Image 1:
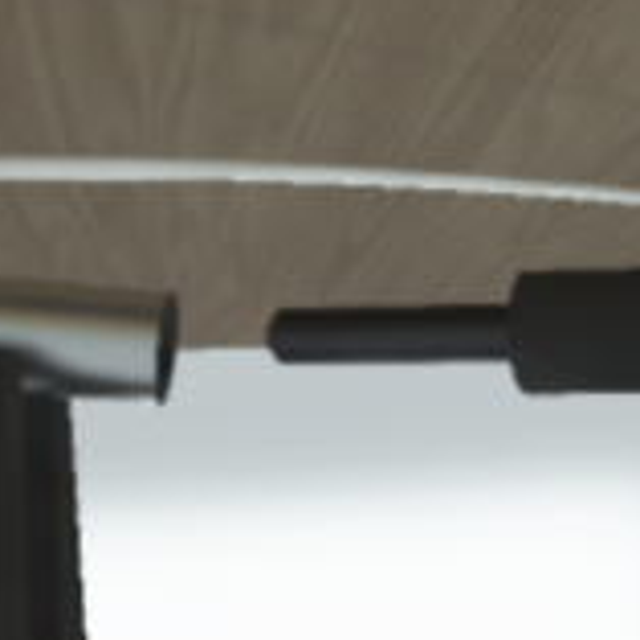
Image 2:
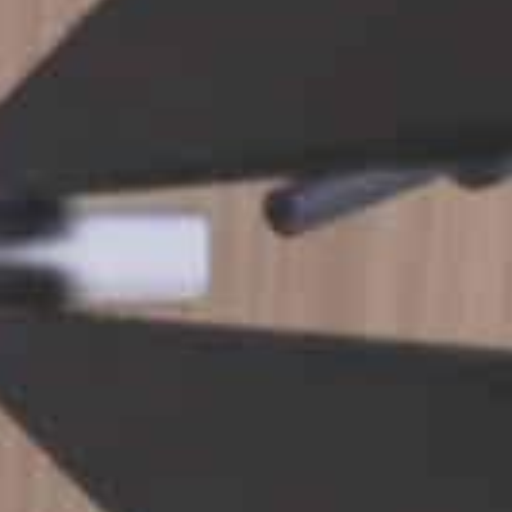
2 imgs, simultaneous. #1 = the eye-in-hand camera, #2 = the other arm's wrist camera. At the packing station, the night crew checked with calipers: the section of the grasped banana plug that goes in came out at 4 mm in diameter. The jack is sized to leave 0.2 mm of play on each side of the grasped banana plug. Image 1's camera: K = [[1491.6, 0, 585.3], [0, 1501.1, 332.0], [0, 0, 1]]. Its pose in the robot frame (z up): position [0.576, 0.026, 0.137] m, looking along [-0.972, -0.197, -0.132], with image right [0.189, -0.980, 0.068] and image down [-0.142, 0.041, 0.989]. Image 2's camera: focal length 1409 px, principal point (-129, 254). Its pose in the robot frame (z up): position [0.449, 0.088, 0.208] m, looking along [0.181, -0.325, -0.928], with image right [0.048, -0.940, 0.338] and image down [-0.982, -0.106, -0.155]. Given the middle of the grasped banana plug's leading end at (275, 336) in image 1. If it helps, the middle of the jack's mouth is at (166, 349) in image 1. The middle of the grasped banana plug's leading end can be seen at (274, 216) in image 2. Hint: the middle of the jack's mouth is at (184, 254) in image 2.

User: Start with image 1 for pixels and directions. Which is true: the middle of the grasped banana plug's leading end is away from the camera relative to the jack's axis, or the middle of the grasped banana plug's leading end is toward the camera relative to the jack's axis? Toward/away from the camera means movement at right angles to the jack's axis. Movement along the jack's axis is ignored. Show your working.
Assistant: Image 1: leading end at (275, 336), jack at (166, 349)
Image 2: leading end at (274, 216), jack at (184, 254)
Let g be the gap along the axis, d the offset away from image 1's camera, and s the offset downward in image 1
s ≈ -1.6 mm
In image 1 it looks 7.1 mm out along the axis: 0.98 g + 0.18 d = 7.1
In image 2 it looks -2.8 mm across the axis (down is positive): 1.0 d - 0.04 s = -2.8
Solving: g = 7.8 mm, d = -2.9 mm
Final answer: toward
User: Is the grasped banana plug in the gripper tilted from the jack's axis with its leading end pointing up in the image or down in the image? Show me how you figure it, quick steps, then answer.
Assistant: Leading end at (275, 336)
20 mm back along its center line: (554, 332)
If it were straight, that would be at (562, 365)
The difference has a component of 30.3 px up in the image
At about 14.76 px/mm, that's 30.3 / 14.76 = 2.1 mm
Its back end leans asin(2.1 / 20) = 6° that way, so its leading end points down in the image
Final answer: down
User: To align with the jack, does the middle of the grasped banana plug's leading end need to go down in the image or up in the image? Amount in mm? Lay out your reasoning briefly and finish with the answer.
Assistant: Leading end at (275, 336), jack at (166, 349)
Gap along the axis ≈ 7.8 mm
Pushed straight in, it lands at (161, 325)
Its miss has a component of 23.3 px up in the image
Scale that way ≈ 14.47 px/mm
Offset = 23.3 / 14.47 = 1.6 mm
Final answer: 1.6 mm down
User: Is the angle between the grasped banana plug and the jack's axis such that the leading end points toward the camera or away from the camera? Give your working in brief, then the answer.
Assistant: If it were straight, the grasped banana plug would be seen about 84° from end-on
It's seen about 64° from end-on
Its back end leans 84 - 64 = 20° toward the camera, so its leading end points away from the camera
Final answer: away
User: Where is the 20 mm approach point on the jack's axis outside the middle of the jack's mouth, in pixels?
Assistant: (449, 377)
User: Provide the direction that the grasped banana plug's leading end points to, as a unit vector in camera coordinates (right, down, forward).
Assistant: [-0.97, 0.02, 0.24]
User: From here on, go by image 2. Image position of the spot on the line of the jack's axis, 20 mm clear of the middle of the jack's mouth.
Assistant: (439, 254)
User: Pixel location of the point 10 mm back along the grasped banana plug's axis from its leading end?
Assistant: (382, 173)
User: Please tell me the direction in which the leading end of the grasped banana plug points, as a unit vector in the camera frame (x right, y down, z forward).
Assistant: [-0.90, 0.33, -0.29]
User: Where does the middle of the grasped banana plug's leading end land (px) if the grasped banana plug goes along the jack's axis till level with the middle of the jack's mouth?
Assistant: (174, 215)
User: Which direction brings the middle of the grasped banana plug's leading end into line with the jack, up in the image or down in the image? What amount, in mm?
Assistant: 2.8 mm down
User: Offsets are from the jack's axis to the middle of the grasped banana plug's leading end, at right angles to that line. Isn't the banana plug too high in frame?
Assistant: Yes
